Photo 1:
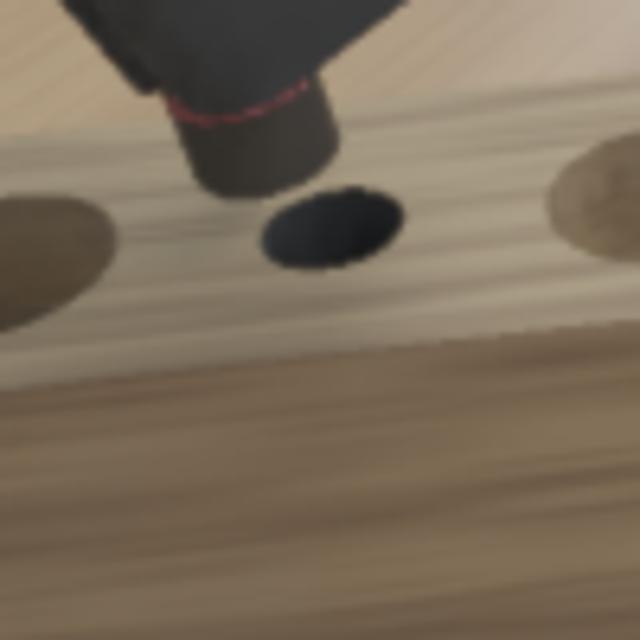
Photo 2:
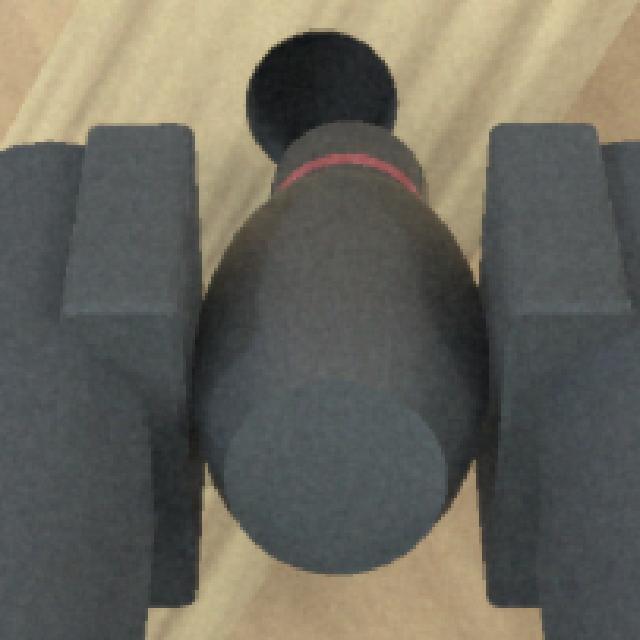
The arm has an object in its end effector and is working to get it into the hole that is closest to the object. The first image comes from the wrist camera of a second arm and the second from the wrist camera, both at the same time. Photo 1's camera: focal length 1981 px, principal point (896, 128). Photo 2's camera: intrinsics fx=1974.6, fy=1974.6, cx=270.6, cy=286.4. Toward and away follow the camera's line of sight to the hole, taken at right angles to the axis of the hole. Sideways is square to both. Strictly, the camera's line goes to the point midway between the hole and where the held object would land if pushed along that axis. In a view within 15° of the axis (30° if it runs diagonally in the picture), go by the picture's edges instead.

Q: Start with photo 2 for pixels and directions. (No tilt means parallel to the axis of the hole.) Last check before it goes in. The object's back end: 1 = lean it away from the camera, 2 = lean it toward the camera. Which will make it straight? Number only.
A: 2
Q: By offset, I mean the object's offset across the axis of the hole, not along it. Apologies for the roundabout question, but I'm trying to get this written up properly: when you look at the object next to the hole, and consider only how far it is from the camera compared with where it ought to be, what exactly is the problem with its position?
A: It's too far from the camera
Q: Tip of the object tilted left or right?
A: Right
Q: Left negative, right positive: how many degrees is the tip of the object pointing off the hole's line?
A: 2°
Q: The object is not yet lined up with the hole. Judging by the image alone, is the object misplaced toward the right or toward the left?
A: Toward the right
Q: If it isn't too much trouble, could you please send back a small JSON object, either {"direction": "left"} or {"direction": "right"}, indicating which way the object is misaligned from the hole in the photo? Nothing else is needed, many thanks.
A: {"direction": "right"}
